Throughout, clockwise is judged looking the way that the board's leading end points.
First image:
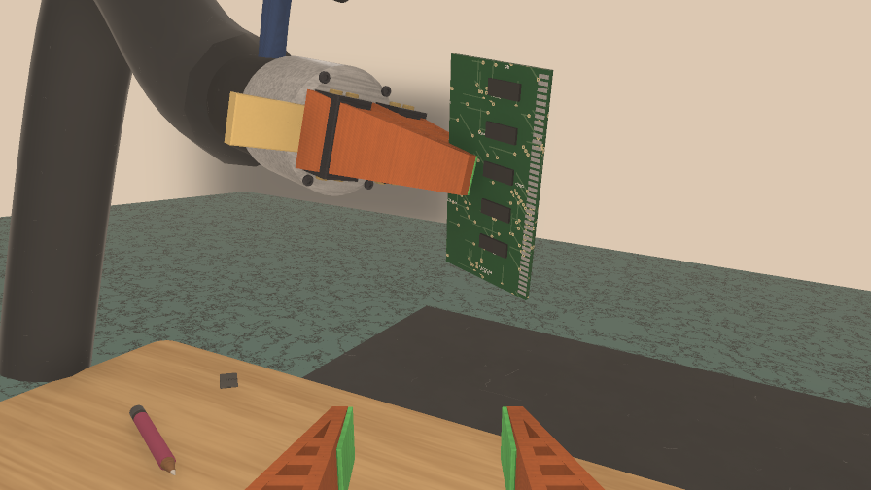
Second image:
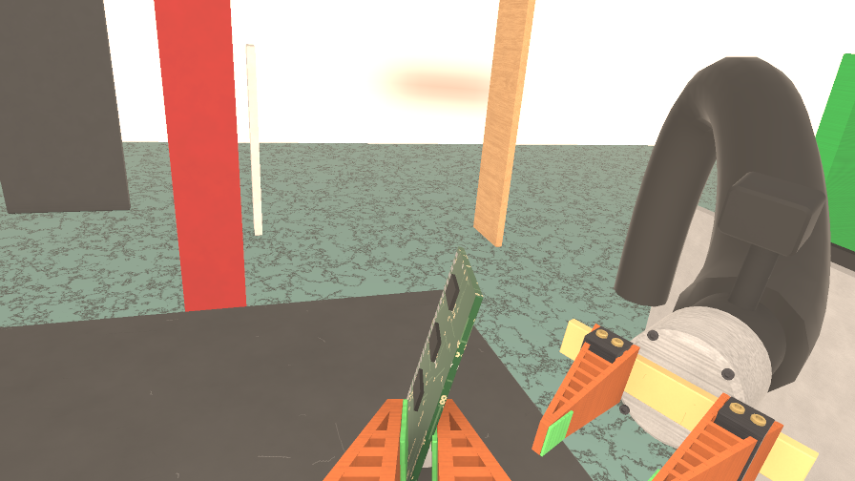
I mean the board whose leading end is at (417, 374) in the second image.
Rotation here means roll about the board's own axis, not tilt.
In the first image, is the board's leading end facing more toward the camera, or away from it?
toward
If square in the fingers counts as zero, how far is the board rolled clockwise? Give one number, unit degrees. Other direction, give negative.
18
